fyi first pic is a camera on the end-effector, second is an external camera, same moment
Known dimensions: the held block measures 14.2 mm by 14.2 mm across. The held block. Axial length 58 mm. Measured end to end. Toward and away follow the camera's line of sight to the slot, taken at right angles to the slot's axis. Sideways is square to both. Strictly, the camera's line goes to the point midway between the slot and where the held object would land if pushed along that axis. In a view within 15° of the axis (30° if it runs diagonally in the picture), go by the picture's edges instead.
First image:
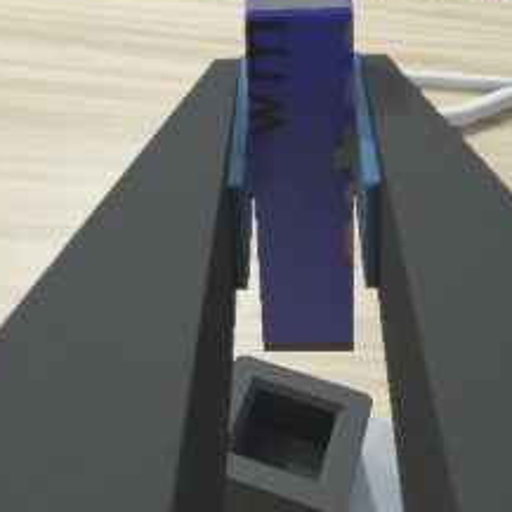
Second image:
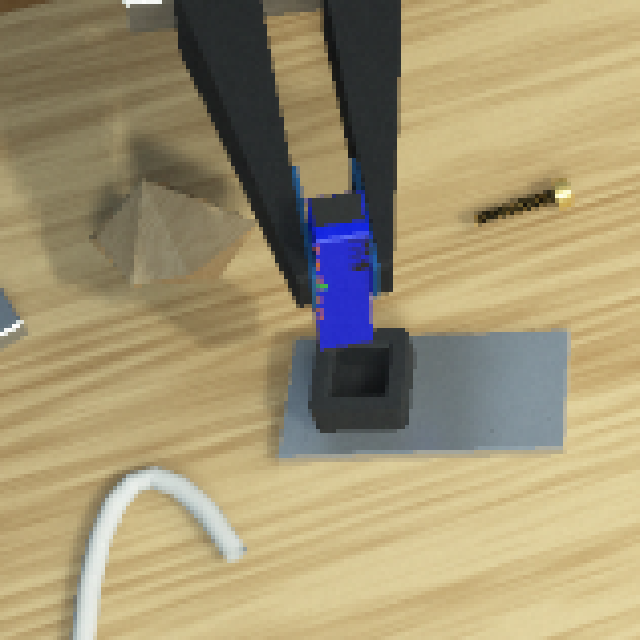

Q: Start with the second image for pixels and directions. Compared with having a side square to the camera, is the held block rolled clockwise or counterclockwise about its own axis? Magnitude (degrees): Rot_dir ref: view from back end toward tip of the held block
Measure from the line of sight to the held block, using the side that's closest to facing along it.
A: Counterclockwise, 7.2 degrees

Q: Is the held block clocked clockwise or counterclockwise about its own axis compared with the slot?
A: Counterclockwise

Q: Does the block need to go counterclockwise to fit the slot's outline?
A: No

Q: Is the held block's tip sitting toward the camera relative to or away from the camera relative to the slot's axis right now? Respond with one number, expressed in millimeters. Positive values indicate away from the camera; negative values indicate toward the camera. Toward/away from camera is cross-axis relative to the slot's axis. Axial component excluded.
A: -0.2

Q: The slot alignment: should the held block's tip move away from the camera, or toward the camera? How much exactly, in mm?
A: Away, 0.2 mm

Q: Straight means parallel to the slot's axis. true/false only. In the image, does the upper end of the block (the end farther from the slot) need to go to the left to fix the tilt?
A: true

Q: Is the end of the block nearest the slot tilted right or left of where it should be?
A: left
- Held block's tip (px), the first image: (307, 323)
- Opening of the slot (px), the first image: (286, 427)
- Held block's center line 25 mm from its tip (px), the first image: (304, 195)
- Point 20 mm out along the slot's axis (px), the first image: (302, 344)
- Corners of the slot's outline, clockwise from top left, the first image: (257, 382), (338, 408), (319, 477), (231, 447)
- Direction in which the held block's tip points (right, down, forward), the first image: [0.06, 0.90, 0.44]
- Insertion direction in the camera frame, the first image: [-0.10, 0.87, 0.48]
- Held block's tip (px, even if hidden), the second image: (342, 328)
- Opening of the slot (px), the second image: (358, 369)
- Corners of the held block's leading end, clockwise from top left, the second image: (315, 313), (361, 305), (368, 343), (322, 351)
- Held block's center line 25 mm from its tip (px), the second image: (340, 282)
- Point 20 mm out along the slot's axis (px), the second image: (346, 335)
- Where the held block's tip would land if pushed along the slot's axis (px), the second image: (358, 370)
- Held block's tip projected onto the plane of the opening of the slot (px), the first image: (288, 426)
